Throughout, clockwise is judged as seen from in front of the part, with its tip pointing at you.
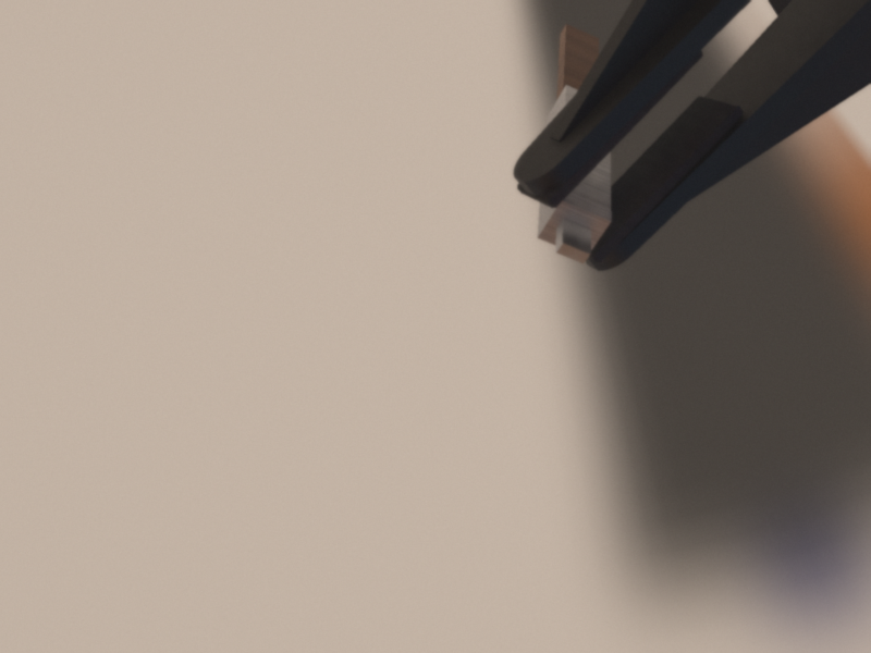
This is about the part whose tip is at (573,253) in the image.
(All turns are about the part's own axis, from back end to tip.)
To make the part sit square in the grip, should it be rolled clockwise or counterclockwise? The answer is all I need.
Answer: clockwise

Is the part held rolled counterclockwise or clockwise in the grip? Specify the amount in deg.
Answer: counterclockwise, 29.1 deg

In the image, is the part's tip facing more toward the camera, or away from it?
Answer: toward
